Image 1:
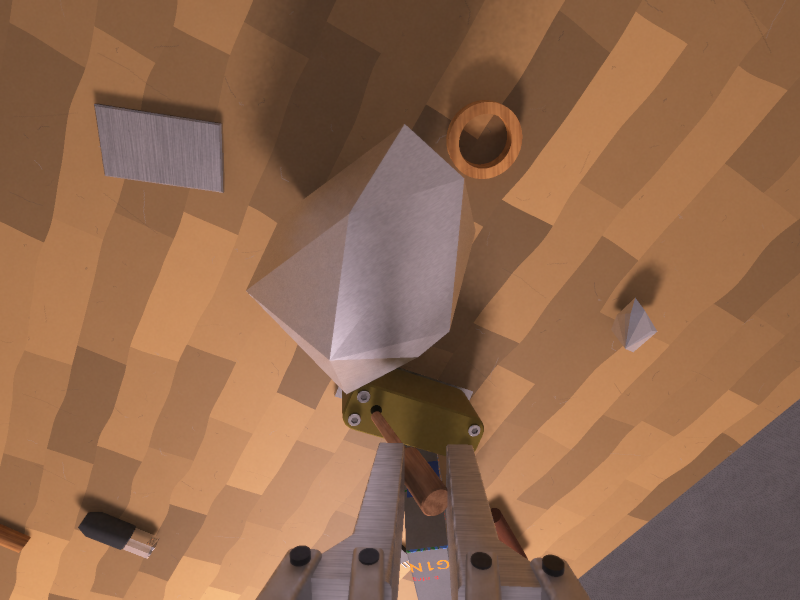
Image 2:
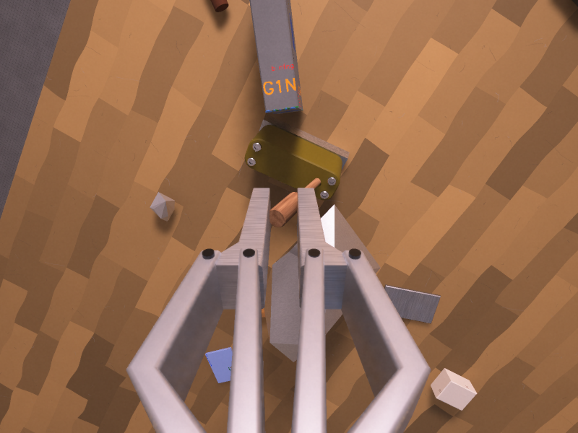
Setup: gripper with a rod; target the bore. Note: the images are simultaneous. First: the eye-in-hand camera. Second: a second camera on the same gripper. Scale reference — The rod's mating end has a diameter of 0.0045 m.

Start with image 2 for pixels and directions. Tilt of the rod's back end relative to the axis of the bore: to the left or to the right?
Left

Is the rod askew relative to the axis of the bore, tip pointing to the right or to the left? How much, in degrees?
Right, 16 deg

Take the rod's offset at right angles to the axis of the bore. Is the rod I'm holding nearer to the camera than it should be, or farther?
It's nearer than it should be.

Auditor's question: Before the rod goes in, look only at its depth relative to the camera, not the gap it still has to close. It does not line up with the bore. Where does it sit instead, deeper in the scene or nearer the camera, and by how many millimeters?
Nearer the camera, 2 mm

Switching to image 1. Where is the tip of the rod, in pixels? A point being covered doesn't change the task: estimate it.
(375, 415)

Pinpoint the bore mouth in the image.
(376, 410)

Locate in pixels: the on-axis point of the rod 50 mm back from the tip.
(429, 492)

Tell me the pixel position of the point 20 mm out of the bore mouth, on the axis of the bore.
(380, 435)

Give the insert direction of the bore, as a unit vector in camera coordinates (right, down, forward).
[-0.13, -0.23, 0.96]

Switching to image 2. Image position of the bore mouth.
(317, 183)

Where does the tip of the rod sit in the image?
(317, 181)

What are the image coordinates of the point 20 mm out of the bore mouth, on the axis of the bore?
(313, 198)

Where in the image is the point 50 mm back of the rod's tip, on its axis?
(280, 214)

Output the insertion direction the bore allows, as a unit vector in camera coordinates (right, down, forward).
[0.19, -0.52, 0.84]

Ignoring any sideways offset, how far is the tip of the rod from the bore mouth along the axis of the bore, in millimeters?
1 mm

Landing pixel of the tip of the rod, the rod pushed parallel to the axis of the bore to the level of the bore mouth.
(317, 180)

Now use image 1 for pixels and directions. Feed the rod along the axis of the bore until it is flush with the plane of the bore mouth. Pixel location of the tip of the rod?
(375, 415)

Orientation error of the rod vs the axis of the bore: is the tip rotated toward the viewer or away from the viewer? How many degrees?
Toward, 6 deg

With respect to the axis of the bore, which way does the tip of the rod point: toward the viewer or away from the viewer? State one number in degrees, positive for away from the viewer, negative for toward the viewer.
-6
